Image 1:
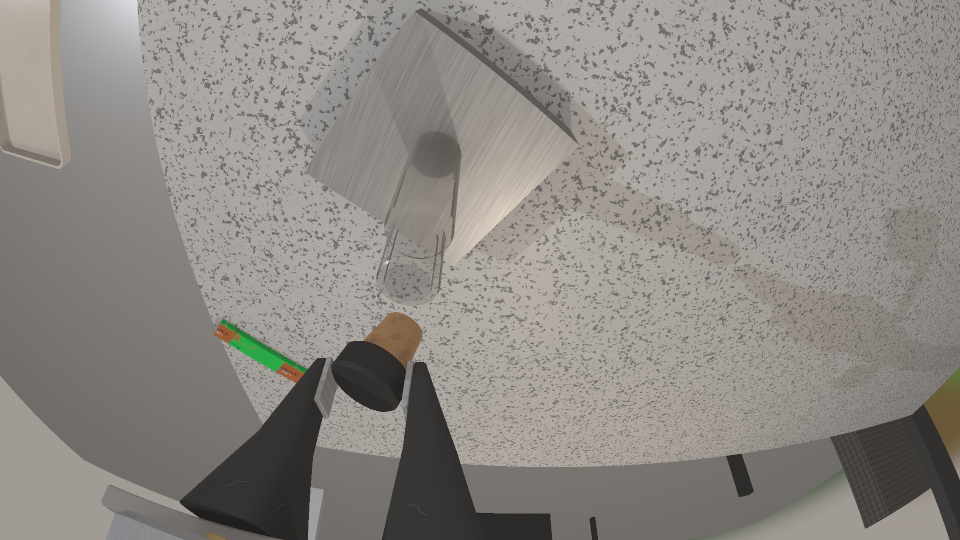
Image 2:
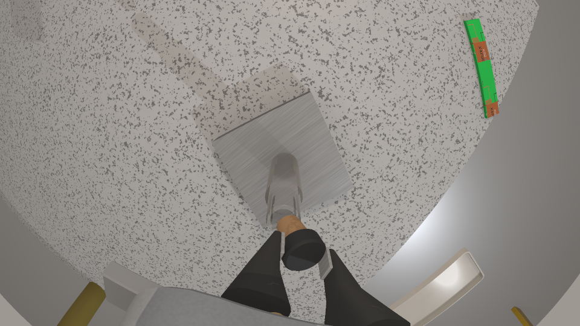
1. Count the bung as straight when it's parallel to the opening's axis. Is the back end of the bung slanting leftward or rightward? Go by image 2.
It slants rightward.
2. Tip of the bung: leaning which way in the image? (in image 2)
Left
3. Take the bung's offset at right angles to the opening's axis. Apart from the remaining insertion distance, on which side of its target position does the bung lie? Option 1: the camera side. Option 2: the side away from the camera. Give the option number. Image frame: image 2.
1
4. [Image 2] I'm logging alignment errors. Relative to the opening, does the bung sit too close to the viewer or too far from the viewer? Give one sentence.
It sits too close to the viewer.
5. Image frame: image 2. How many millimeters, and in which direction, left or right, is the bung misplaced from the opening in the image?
2.5 mm, right
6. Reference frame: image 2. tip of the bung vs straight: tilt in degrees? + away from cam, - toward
-9°
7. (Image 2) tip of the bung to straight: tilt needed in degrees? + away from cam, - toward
+9°
